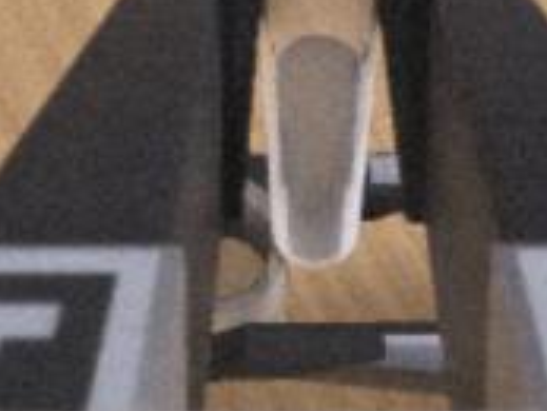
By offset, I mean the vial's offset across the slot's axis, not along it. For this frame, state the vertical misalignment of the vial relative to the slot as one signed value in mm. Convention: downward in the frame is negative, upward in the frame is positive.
+1.5 mm
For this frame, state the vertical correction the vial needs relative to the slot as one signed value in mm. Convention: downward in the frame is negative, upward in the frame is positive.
-1.5 mm
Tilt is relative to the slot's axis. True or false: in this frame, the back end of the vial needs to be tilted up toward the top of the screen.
False
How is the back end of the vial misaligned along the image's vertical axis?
Tilted up
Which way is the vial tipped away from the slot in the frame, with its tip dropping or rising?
dropping
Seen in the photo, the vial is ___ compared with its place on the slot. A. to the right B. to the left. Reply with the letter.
A
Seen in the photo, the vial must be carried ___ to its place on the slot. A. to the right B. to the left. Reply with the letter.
B
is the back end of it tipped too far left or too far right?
left
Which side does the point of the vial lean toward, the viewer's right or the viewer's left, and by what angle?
The viewer's right, 2°
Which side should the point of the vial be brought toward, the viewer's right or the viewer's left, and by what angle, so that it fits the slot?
The viewer's left, 2°
